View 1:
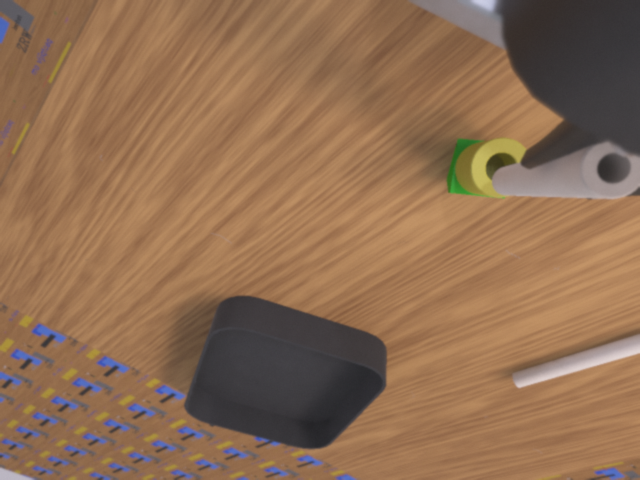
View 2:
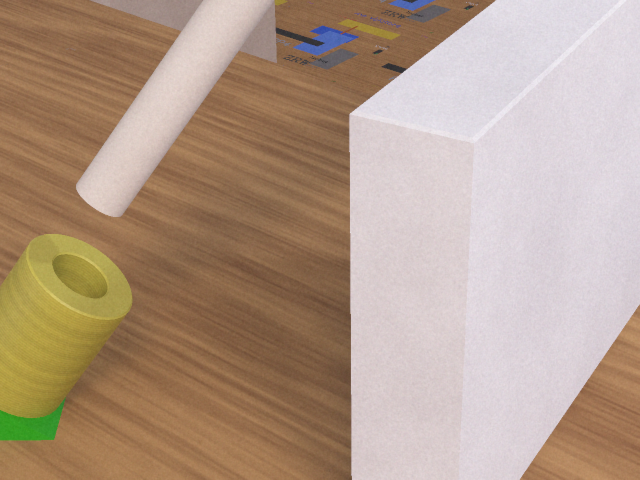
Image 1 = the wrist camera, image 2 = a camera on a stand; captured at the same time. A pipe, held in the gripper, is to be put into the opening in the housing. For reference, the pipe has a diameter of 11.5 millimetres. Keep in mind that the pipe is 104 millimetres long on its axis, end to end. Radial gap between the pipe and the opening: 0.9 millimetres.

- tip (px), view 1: (507, 181)

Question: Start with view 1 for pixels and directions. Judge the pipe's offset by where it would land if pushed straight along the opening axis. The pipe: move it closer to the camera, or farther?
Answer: Farther
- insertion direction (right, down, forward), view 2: [-0.57, 0.71, 0.42]

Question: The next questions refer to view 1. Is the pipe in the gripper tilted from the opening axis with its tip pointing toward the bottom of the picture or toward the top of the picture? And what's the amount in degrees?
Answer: 2° down

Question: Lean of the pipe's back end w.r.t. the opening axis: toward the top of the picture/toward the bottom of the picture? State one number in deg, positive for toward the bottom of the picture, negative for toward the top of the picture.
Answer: -2
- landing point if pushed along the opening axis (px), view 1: (494, 180)
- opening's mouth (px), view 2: (81, 274)
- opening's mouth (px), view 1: (501, 167)
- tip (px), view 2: (99, 199)
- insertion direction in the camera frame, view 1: [0.08, -0.15, 0.99]
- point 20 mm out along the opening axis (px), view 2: (128, 208)
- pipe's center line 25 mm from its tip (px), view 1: (520, 179)
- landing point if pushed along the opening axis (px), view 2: (59, 257)

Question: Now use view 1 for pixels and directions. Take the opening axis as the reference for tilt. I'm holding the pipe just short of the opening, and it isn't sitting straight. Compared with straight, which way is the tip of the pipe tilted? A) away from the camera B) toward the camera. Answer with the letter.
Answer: A

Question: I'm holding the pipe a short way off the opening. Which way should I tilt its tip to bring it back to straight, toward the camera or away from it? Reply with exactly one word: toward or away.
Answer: toward
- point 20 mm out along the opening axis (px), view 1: (516, 167)
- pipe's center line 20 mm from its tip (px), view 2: (151, 125)
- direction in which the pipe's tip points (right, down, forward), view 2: [-0.58, 0.75, 0.31]

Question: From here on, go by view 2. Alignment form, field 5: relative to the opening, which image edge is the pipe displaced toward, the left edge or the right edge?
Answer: Left edge

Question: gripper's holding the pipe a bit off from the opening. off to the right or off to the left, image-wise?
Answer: to the left

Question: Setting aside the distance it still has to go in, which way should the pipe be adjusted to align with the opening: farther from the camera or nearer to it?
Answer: Nearer

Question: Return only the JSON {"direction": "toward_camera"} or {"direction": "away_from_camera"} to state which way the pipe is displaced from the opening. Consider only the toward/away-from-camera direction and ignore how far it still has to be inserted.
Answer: {"direction": "away_from_camera"}
